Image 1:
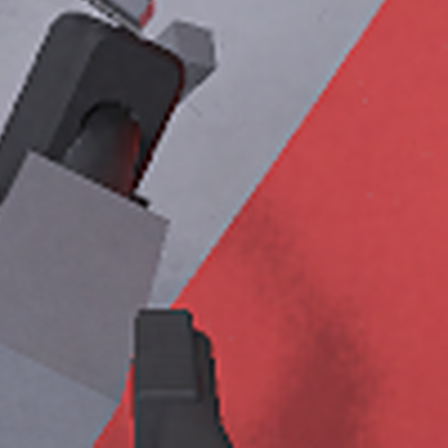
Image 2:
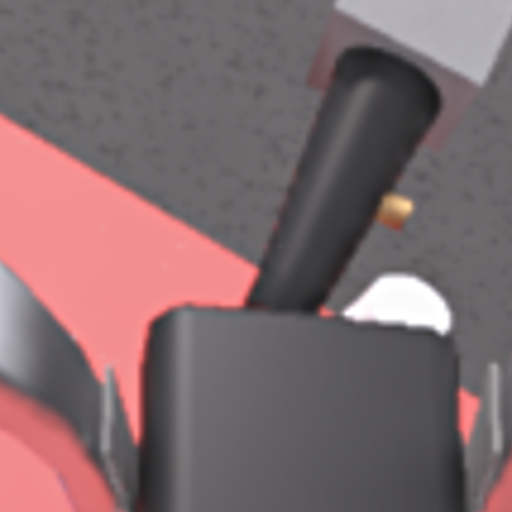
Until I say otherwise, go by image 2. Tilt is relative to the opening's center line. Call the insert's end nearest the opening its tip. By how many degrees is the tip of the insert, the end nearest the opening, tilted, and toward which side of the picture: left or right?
25° to the left
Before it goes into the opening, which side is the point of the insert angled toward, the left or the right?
It's angled toward the left.
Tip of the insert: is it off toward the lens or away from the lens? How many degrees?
Away from the lens, 10°
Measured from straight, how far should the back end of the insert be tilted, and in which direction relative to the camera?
10°, away from the camera
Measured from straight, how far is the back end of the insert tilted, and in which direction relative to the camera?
10°, toward the camera
